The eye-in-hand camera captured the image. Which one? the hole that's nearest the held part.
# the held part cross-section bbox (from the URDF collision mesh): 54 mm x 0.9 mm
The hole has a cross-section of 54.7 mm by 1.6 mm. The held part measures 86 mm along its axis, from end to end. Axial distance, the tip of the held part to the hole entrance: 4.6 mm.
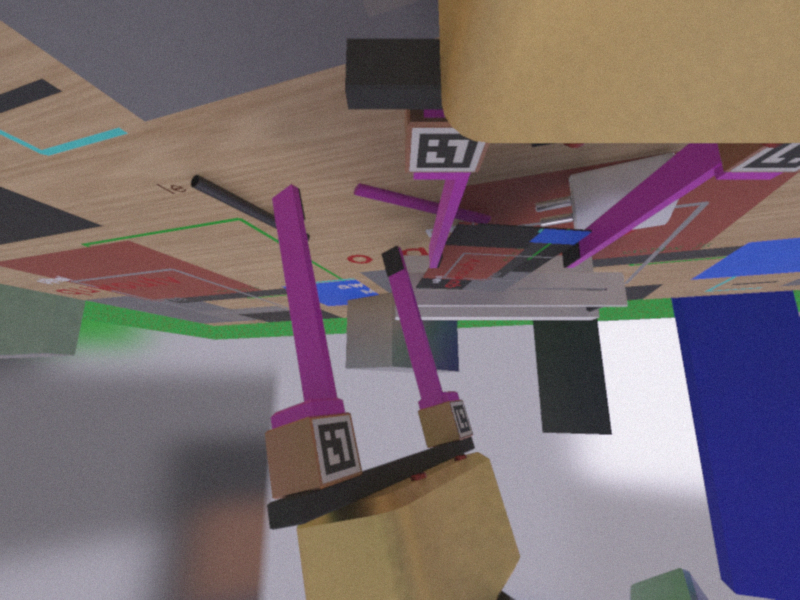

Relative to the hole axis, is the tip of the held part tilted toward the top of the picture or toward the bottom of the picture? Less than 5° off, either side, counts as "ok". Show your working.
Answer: Tip at [460, 289]
50 mm back along its center line: [491, 259]
If it were straight, that would be at [478, 262]
The difference has a component of 2.8 px toward the top of the picture
At about 2.02 px/mm, that's 2.8 / 2.02 = 1.4 mm
Its tail end leans asin(1.4 / 50) = 2° that way, so its tip points toward the bottom of the picture
Final answer: ok

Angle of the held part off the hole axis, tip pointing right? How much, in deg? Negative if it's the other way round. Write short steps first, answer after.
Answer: Tip at [460, 289]
50 mm back along its center line: [491, 259]
If it were straight, that would be at [478, 262]
The difference has a component of 14.1 px right
At about 2.12 px/mm, that's 14.1 / 2.12 = 6.7 mm
Its tail end leans asin(6.7 / 50) = 8° that way, so its tip points left
Final answer: -8

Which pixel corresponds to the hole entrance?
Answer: [461, 289]

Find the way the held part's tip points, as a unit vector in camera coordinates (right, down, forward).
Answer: [-0.13, 0.26, 0.96]

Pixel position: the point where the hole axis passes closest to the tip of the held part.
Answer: [462, 287]

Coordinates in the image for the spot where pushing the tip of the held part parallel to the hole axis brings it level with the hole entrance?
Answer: [458, 291]
